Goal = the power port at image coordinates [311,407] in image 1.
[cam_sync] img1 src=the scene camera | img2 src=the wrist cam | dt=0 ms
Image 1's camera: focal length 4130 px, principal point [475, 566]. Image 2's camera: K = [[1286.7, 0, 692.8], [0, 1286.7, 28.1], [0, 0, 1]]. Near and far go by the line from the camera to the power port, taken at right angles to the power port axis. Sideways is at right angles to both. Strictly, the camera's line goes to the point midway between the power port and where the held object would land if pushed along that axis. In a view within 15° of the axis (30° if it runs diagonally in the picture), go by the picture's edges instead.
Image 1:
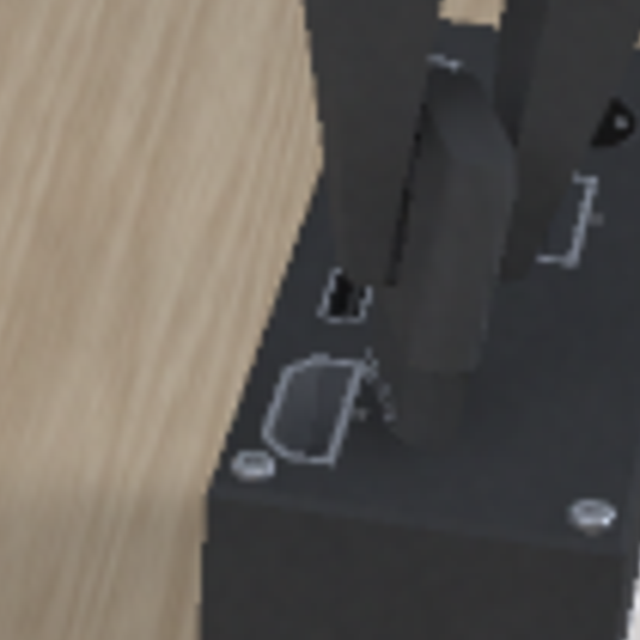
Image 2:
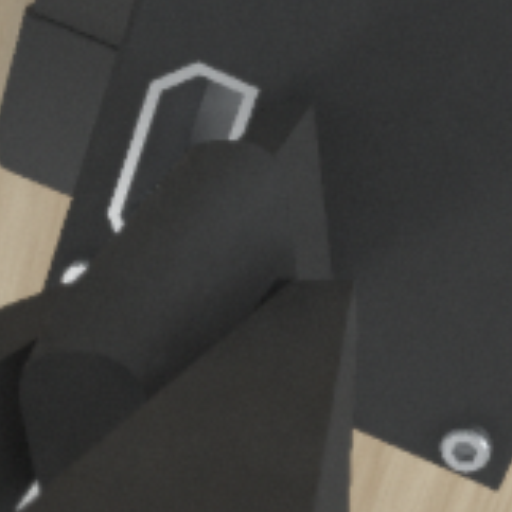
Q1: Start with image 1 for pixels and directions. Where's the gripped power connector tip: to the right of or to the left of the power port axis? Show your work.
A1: Tip at [405, 403], power port at [311, 407]
Gap along the axis ≈ 1.0 mm
Pushed straight in, it lands at [404, 409]
Its miss has a component of 93.4 px to the right
Scale that way ≈ 7.31 px/mm
Offset = 93.4 / 7.31 = 12.8 mm
Answer: Right

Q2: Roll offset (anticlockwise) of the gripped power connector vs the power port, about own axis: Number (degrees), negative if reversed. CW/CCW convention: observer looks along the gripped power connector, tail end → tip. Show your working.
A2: Across its tip, its midline runs from [378, 403] to [431, 403]
Matched to the power port, that would run from [378, 397] to [432, 409]
So it's rolled about 24° anticlockwise
Answer: 24

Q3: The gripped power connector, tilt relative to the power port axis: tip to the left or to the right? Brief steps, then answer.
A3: Tip at [405, 403]
30 mm back along its center line: [442, 219]
If it were straight, that would be at [420, 215]
The difference has a component of 22.7 px to the right
At about 7.54 px/mm, that's 22.7 / 7.54 = 3.0 mm
Its tail end leans asin(3.0 / 30) = 6° that way, so its tip points to the left
Answer: Left

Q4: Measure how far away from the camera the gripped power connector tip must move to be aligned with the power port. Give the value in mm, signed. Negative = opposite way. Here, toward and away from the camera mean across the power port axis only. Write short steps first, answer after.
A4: Image 1: tip at [405, 403], power port at [311, 407]
Image 2: tip at [288, 199], power port at [176, 170]
Let g be the gap along the axis, d the offset away from image 1's camera, and s the offset to the right in image 1
s ≈ 12.8 mm
In image 1 it looks 1.5 mm out along the axis: 0.83 g + 0.55 d - 0.01 s = 1.5
In image 2 it looks -6.1 mm out along the axis: 0.58 g - 0.68 d - 0.45 s = -6.1
Solving: g = 1.0 mm, d = 1.4 mm
Answer: -1.4
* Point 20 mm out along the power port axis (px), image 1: [319, 283]
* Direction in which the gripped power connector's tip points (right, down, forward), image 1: [-0.18, 0.79, 0.59]
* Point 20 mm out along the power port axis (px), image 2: [73, 256]
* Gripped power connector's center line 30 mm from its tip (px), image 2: [183, 363]
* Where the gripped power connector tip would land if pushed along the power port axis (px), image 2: [292, 195]

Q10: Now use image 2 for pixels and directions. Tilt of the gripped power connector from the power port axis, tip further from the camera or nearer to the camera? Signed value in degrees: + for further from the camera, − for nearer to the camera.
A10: 2

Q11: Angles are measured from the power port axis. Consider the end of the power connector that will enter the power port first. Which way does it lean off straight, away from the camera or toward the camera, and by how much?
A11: Away from the camera, 2°
